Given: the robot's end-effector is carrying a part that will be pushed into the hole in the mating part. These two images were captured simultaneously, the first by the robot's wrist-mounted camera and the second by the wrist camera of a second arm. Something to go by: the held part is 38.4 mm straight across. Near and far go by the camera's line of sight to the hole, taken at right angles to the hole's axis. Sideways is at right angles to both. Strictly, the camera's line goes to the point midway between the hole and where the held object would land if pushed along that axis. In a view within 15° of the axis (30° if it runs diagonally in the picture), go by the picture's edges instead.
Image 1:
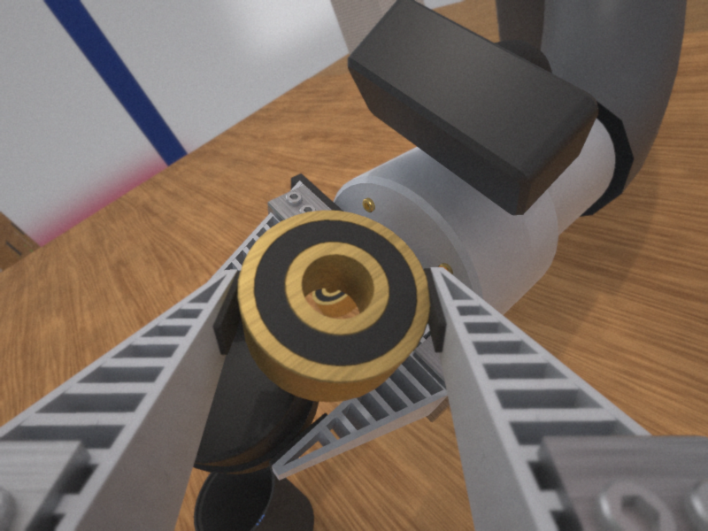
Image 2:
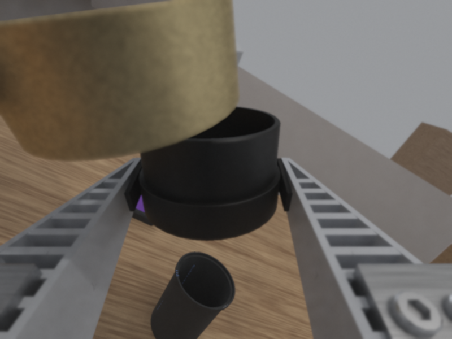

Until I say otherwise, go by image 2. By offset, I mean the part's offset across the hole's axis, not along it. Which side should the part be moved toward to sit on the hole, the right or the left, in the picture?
right

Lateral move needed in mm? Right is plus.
16.0 mm

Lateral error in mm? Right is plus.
-16.0 mm

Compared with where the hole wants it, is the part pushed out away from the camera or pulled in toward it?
Pulled in

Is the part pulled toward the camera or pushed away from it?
pulled

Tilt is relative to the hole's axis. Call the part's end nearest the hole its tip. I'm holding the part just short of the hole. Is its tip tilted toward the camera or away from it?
Away from the camera.

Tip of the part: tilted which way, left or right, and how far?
7.3° to the right

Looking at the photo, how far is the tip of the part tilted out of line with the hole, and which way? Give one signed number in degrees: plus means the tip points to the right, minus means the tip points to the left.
7.3°

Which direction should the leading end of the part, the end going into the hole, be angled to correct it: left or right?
left
